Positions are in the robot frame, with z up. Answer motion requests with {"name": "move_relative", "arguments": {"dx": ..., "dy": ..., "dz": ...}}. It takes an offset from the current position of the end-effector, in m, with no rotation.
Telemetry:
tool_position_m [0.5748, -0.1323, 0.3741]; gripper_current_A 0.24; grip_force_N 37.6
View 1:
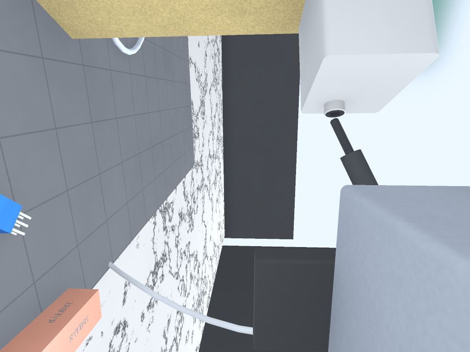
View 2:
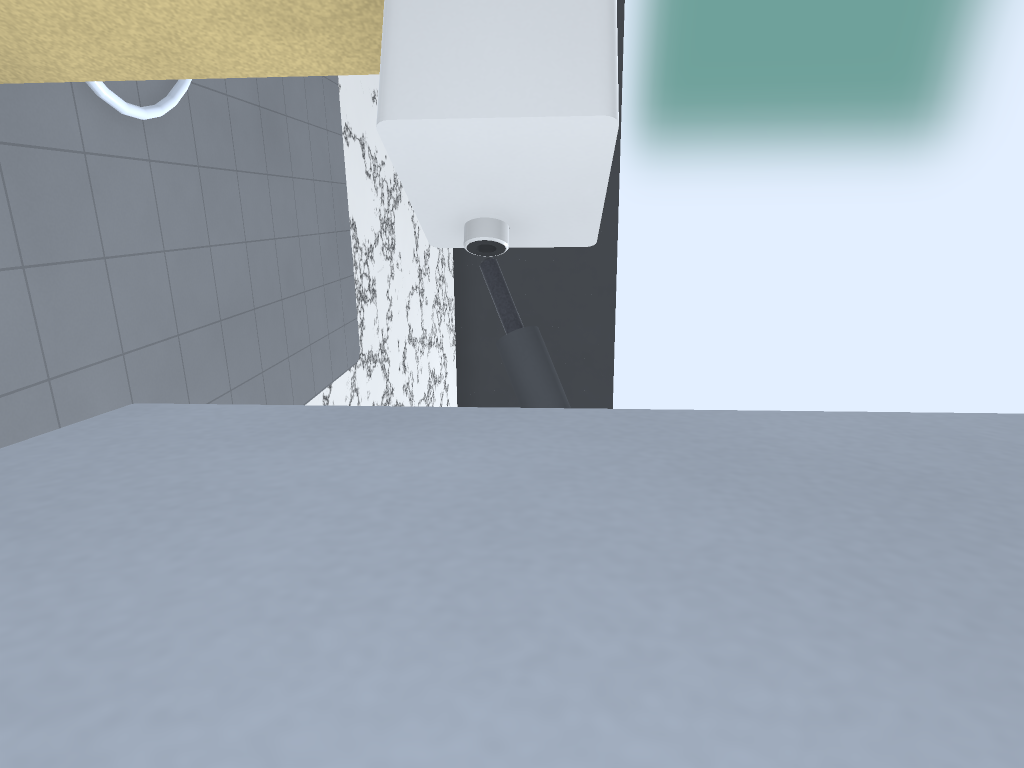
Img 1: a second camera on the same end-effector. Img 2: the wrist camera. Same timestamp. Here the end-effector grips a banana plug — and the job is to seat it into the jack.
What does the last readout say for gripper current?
0.24 A
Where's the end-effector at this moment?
[0.5748, -0.1323, 0.3741]
